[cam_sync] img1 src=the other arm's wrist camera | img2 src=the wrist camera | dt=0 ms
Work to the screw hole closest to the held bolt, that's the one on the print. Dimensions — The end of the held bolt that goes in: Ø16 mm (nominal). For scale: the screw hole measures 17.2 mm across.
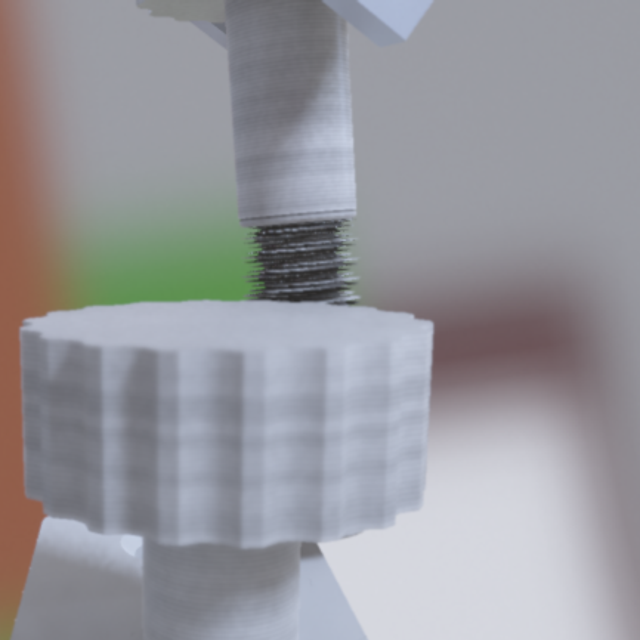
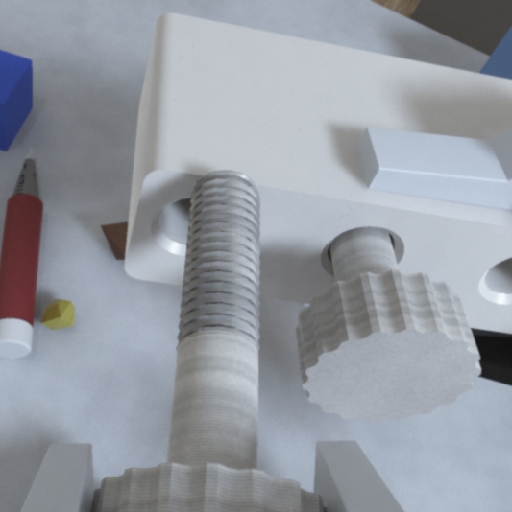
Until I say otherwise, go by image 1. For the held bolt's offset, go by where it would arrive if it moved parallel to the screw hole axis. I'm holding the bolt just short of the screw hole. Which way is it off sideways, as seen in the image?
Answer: Right.
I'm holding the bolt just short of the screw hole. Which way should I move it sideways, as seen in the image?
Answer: Left.
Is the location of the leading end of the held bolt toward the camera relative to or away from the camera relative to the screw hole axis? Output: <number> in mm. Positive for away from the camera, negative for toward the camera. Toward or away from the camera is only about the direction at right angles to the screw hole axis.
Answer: -2.0
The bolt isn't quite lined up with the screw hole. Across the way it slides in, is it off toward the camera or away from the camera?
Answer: toward
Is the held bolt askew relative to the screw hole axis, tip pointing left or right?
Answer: Right
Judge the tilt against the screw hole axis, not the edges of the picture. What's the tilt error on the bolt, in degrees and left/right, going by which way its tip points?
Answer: 4° right
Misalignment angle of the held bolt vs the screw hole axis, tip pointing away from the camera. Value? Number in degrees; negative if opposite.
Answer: -2
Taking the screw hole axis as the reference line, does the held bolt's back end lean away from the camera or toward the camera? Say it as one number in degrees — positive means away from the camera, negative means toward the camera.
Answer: +2
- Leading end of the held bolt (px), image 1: (314, 526)
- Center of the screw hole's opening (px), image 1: (193, 541)
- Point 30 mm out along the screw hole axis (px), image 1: (194, 335)
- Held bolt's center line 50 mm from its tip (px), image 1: (293, 161)
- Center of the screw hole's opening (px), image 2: (192, 228)
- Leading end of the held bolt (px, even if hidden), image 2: (225, 192)
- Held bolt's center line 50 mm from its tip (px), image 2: (215, 387)
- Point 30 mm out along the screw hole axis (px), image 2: (192, 325)
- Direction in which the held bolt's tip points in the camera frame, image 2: [0.09, -0.78, 0.62]
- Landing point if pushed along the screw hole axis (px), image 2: (225, 182)
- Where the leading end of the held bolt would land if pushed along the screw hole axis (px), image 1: (314, 550)
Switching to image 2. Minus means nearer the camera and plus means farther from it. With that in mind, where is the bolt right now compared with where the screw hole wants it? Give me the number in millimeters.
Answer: -15.1 mm
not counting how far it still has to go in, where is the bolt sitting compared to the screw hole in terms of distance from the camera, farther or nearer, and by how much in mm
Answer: nearer, 15.1 mm
